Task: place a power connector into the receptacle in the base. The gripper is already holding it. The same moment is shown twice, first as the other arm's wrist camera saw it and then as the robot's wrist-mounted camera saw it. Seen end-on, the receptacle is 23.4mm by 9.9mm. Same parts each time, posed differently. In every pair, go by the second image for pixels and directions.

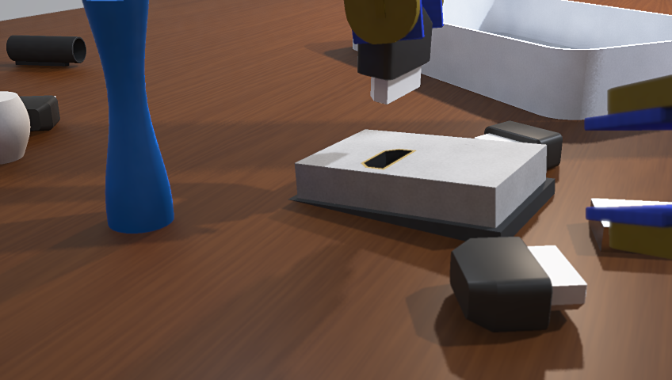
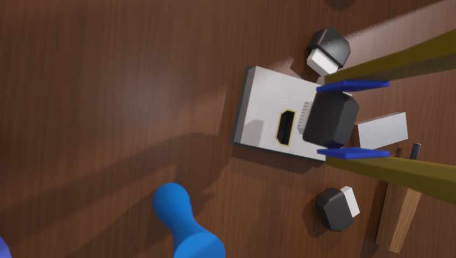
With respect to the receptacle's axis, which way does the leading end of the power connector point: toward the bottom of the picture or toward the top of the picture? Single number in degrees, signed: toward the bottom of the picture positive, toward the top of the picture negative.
-7.1
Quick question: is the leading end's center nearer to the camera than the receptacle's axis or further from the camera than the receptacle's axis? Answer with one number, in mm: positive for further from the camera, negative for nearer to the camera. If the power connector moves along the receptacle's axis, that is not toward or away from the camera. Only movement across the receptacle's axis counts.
1.4
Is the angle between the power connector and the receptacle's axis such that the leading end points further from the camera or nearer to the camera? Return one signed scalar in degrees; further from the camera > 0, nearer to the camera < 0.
-7.5
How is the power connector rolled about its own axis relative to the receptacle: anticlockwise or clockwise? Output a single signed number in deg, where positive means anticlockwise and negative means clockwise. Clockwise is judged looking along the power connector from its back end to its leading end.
-3.8
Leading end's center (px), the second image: [306, 116]

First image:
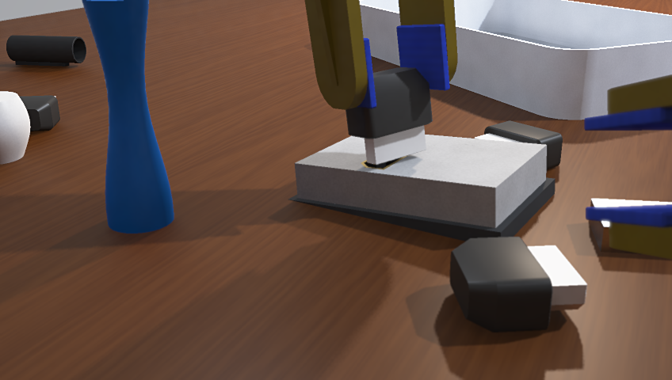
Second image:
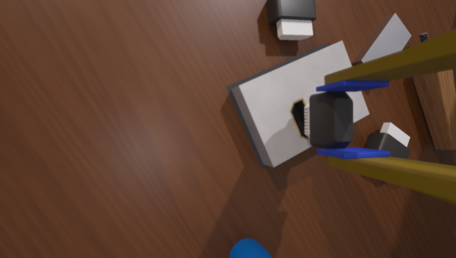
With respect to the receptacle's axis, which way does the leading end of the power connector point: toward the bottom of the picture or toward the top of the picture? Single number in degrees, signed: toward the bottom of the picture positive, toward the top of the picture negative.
-1.0
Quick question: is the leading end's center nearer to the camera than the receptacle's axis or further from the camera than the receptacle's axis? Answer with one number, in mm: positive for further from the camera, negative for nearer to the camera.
4.5
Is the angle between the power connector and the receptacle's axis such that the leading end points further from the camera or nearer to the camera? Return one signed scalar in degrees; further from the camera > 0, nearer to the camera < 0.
4.0
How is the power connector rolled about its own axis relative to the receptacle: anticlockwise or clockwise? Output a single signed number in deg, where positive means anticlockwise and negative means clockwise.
-23.3
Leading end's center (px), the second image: [311, 120]

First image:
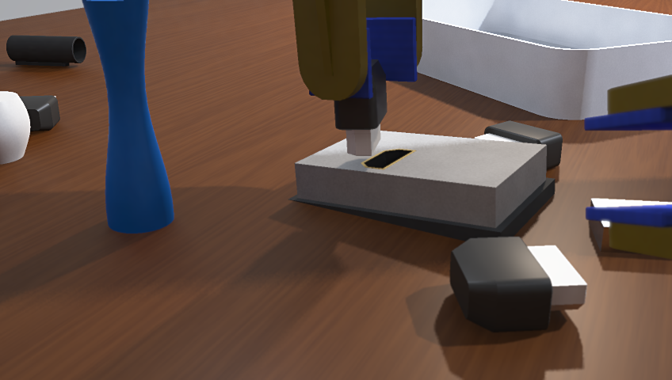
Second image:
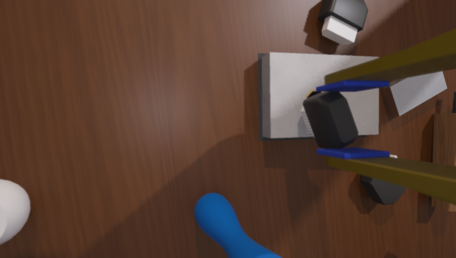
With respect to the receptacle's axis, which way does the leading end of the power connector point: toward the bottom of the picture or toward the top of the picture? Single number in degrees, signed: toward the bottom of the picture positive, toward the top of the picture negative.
1.0
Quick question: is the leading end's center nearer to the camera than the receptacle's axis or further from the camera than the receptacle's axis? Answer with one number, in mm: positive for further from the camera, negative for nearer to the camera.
-5.4
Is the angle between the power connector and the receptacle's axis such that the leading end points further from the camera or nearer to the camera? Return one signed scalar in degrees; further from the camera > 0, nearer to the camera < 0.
0.0
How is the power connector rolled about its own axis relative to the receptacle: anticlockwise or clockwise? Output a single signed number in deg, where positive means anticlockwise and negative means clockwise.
21.4
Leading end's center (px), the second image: [311, 120]

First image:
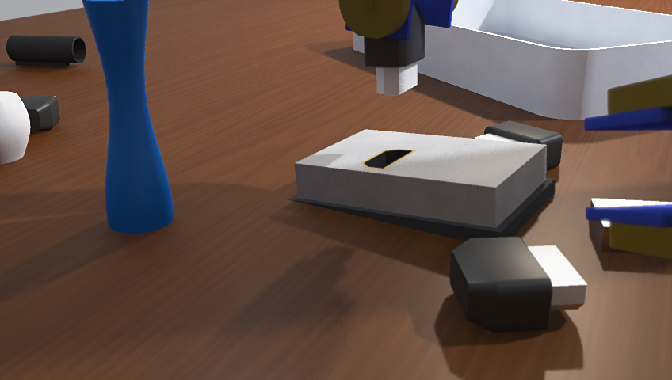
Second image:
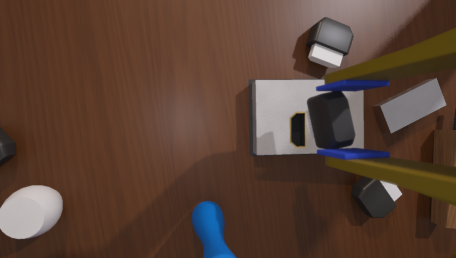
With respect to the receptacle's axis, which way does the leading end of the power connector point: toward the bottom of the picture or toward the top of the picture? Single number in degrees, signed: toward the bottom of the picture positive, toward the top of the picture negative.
2.7
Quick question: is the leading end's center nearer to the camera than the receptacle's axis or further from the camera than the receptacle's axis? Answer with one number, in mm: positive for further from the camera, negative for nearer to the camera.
1.7
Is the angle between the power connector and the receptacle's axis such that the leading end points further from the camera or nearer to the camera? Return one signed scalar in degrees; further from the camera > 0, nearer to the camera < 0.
-0.2
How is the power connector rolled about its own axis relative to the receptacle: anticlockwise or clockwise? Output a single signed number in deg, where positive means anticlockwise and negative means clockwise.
10.9
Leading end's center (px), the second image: [315, 121]

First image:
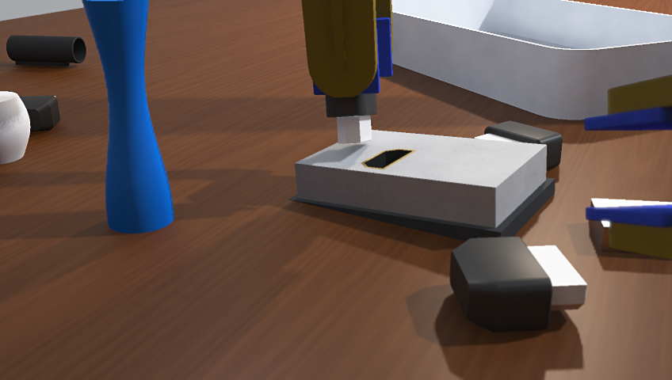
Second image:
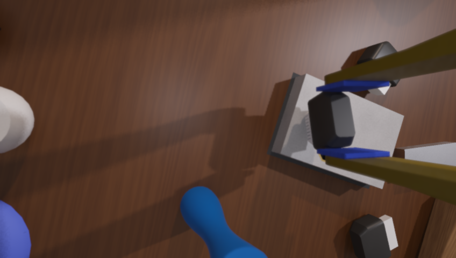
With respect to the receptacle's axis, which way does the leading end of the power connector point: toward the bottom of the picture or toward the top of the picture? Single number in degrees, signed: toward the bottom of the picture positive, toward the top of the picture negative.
12.6
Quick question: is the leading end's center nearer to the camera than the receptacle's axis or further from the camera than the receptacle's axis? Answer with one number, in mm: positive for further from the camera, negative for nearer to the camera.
-14.3
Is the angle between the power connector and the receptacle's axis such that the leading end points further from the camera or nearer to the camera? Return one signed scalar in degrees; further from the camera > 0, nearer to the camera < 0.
3.8
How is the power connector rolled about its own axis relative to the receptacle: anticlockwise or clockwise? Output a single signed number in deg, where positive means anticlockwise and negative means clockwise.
20.4
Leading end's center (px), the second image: [313, 127]
